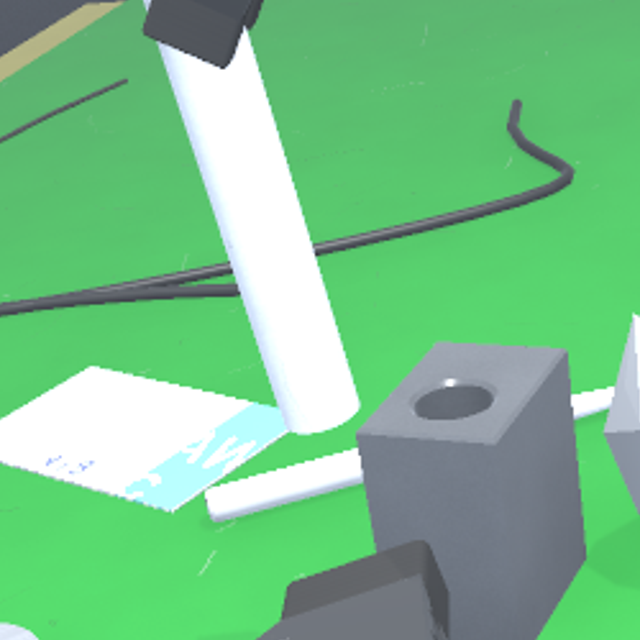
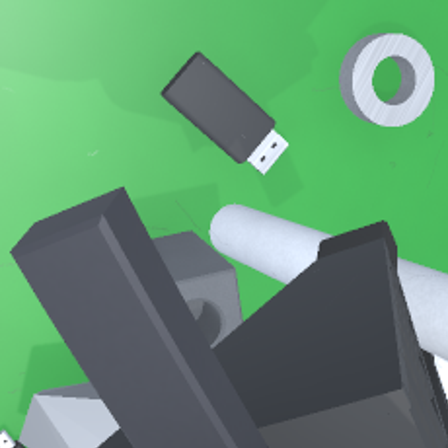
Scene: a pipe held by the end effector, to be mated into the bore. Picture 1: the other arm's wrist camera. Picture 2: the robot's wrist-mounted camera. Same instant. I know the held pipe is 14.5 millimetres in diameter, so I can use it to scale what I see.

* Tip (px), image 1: (321, 414)
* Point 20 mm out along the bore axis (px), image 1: (440, 304)
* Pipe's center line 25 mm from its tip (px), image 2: (274, 246)
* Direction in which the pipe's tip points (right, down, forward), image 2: [-0.53, -0.19, 0.83]
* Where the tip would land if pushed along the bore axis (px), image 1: (332, 468)
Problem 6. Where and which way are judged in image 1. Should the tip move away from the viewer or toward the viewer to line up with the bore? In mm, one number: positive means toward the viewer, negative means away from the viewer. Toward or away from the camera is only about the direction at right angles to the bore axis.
-21
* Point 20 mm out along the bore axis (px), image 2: (216, 351)
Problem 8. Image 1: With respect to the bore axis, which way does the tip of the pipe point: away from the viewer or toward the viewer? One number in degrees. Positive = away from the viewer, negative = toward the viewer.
-1
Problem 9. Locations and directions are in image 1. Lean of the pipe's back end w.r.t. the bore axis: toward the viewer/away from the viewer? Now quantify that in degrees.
1 degree away
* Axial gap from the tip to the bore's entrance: 11 mm
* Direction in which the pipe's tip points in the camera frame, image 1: [0.27, 0.81, 0.52]
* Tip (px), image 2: (233, 229)
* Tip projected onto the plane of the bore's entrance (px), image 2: (221, 221)
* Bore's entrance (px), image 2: (196, 327)
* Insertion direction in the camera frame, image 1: [0.15, 0.82, 0.55]
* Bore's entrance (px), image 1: (453, 398)
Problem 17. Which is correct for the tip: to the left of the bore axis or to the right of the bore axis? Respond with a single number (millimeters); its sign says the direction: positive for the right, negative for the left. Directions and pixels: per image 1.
-25
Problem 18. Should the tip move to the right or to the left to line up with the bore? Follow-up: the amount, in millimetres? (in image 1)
25 mm right
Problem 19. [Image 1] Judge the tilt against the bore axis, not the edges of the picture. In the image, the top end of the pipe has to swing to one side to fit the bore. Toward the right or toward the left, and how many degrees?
Toward the right, 7°
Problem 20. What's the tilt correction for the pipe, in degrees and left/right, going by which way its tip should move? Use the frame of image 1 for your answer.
7° left
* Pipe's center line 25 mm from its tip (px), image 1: (282, 289)
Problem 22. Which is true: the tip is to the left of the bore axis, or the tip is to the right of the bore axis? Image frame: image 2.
Right
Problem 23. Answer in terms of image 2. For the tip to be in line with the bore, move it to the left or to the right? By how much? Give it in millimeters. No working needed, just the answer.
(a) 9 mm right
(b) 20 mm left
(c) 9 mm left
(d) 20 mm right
c
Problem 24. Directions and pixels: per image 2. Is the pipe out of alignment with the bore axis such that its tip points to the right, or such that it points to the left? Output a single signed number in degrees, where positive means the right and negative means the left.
-6
